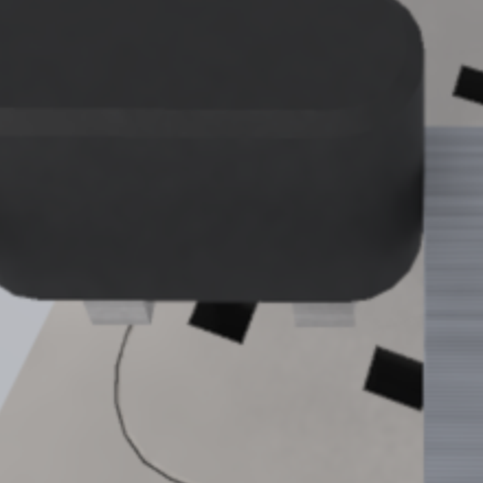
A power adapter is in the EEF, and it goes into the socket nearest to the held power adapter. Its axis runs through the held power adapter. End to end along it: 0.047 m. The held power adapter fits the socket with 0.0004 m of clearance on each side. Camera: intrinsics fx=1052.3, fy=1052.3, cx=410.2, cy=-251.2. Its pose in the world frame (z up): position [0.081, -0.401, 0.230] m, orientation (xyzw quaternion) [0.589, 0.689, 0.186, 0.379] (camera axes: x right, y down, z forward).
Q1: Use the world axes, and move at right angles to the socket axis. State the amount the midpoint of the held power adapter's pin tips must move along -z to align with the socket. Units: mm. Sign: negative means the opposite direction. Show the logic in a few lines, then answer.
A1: Move right ≈ 8.5 mm, along [0.00, 0.95, -0.30]
Move down in the image ≈ 0.9 mm, along [0.00, 0.30, 0.95]
z: 8.5 × -0.3 + 0.9 × 0.95 = -1.7 mm
So: 1.7
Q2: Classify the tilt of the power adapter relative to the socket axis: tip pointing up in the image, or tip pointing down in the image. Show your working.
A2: Tip at (226, 309)
30 mm back along its center line: (189, 159)
If it were straight, that would be at (188, 215)
The difference has a component of 58.6 px up in the image
At about 11.4 px/mm, that's 58.6 / 11.4 = 5.1 mm
Its rear end leans asin(5.1 / 30) = 10° that way, so its tip points down in the image
So: Down
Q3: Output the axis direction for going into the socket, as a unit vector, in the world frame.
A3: [1.00, 0.00, 0.00]
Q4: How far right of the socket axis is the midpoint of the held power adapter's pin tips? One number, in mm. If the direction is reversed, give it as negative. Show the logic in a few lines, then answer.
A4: Tip at (226, 309), socket at (309, 345)
Gap along the axis ≈ 11.4 mm
Pushed straight in, it lands at (237, 335)
Its miss has a component of 72.8 px left
Scale that way ≈ 8.52 px/mm
Offset = 72.8 / 8.52 = 8.5 mm
So: -8.5
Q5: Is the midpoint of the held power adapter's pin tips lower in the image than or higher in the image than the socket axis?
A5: Higher
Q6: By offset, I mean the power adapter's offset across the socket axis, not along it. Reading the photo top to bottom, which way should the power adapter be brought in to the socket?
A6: Toward the bottom
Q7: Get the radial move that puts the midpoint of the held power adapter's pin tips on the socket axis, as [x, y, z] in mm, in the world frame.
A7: [0.0, 8.4, -1.7]
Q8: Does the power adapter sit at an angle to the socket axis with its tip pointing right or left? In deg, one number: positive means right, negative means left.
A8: 1
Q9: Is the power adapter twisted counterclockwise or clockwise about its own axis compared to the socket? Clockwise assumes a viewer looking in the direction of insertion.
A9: Counterclockwise
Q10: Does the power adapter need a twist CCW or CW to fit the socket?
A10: It needs a 17° twist CW.
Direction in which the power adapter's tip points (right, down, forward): [0.01, 0.79, 0.62]
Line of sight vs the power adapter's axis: 26°
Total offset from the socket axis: 8.6 mm
